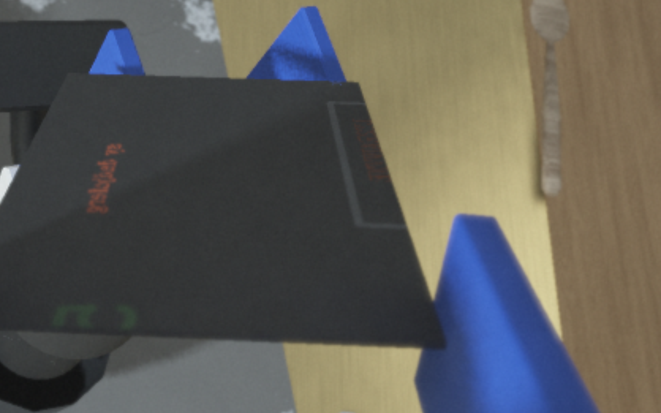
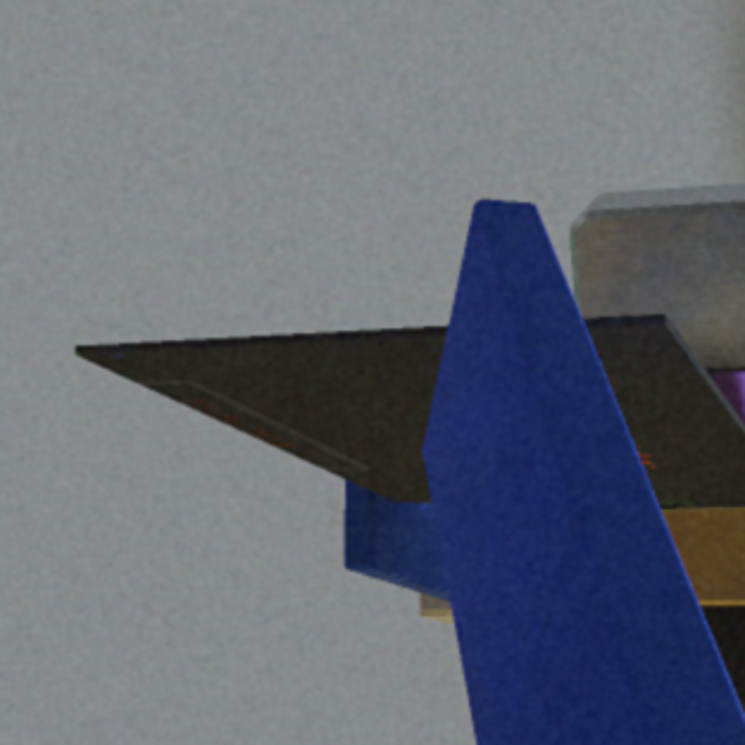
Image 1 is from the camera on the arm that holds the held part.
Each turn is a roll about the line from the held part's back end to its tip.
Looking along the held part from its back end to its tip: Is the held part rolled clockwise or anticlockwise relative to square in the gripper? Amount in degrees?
3 deg anticlockwise

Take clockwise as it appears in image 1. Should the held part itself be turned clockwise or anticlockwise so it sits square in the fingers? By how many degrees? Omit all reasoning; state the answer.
3 deg clockwise

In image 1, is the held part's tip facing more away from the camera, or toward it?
Away
